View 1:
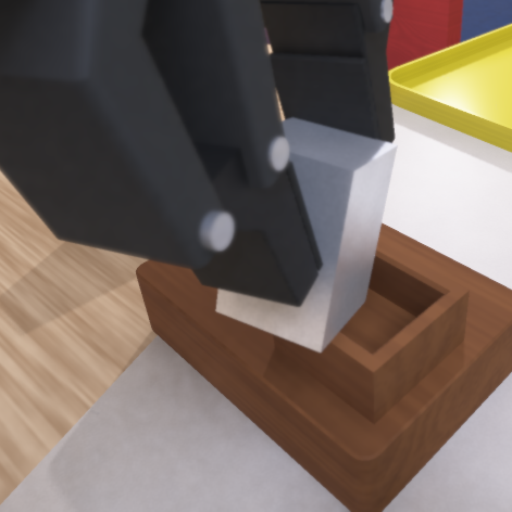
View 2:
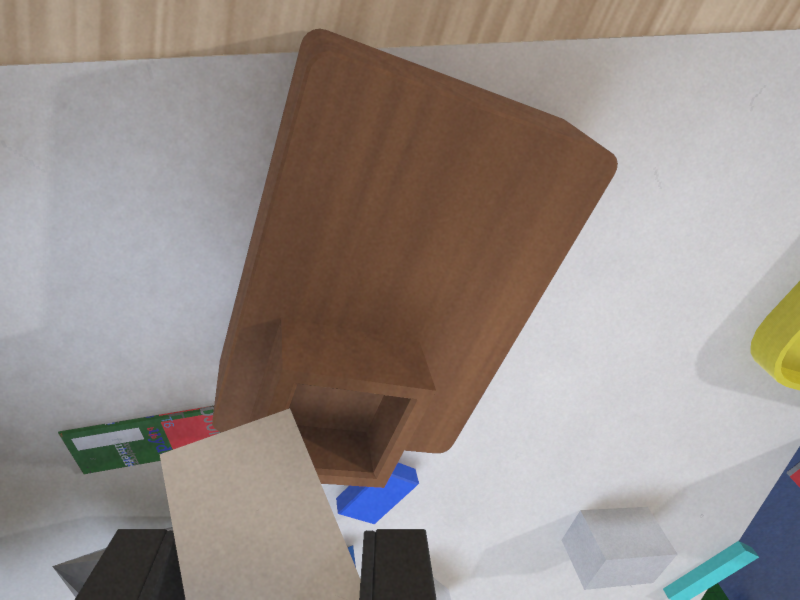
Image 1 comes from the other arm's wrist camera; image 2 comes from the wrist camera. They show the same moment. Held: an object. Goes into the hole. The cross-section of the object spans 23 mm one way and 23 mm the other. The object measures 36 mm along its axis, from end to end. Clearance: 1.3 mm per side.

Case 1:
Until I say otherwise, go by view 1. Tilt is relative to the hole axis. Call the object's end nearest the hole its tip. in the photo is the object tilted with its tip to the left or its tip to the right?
left

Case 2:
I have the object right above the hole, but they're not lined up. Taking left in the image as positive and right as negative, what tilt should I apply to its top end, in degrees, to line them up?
12°

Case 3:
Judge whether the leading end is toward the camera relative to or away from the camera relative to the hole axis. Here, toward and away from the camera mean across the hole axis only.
Toward

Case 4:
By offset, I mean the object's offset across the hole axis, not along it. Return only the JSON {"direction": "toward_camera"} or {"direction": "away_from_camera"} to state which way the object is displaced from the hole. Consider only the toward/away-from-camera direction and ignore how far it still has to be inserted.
{"direction": "toward_camera"}

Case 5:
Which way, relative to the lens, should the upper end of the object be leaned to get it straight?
Toward the lens

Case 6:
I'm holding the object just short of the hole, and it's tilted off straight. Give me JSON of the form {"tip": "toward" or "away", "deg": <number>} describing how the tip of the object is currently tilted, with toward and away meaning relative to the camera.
{"tip": "toward", "deg": 11}

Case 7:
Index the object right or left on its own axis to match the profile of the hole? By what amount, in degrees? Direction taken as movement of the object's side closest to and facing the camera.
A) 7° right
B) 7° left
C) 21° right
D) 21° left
D

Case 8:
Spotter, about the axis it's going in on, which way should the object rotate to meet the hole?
Clockwise

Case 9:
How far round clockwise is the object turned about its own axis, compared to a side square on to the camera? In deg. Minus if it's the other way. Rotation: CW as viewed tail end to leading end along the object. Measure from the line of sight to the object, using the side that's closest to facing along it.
23
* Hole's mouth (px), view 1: (368, 293)
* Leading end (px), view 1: (294, 306)
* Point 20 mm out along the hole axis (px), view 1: (367, 225)
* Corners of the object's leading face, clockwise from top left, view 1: (215, 311), (273, 268), (365, 301), (320, 352)
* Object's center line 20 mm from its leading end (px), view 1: (308, 218)
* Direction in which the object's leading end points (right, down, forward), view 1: [-0.18, 0.92, 0.35]
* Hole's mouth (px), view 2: (339, 435)
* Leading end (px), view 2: (237, 465)
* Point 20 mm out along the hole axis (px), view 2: (349, 516)
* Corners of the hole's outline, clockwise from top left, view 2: (297, 387), (412, 401), (374, 476), (268, 468)
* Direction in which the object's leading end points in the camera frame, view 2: [-0.45, -0.59, 0.67]
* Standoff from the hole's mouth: 11 mm
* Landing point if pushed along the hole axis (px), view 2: (240, 423)
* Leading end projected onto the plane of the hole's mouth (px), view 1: (298, 342)
